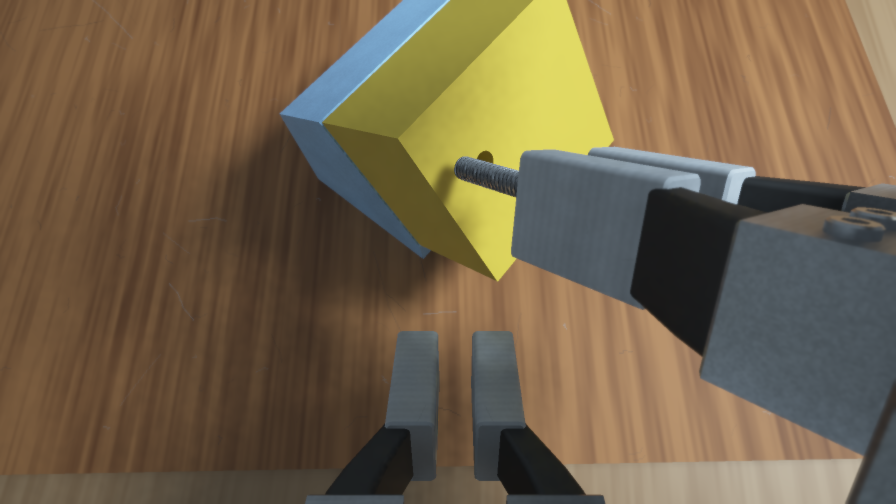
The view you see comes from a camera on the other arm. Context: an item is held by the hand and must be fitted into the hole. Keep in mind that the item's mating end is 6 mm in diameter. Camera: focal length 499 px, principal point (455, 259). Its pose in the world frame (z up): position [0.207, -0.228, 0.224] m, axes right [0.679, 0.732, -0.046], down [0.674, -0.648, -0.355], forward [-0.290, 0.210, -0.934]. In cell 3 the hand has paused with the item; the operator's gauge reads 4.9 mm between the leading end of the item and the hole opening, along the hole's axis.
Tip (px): (462, 167)
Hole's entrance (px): (484, 162)
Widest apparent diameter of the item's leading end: 23 px
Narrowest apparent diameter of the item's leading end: 18 px
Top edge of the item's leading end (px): (465, 156)
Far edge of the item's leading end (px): (471, 169)
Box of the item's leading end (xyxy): [453, 156, 471, 179]
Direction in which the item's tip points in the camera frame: [-0.60, -0.32, 0.73]
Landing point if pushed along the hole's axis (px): (450, 164)

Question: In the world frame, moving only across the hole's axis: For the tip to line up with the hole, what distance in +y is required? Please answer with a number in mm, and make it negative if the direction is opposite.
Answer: +9.4

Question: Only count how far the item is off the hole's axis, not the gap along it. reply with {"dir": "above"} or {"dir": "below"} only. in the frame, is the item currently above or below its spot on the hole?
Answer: {"dir": "below"}

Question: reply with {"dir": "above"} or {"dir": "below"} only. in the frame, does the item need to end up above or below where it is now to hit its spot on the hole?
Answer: {"dir": "above"}

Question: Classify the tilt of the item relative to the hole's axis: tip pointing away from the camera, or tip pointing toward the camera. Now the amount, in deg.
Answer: Away, 1 degree

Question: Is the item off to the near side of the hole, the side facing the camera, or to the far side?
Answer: near

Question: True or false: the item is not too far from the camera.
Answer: True

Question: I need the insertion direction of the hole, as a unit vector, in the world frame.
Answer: [-0.83, -0.11, -0.55]

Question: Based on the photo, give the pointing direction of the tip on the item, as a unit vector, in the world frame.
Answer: [-0.83, -0.08, -0.55]

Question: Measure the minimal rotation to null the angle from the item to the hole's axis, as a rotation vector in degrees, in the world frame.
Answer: [-1, 0, 2]
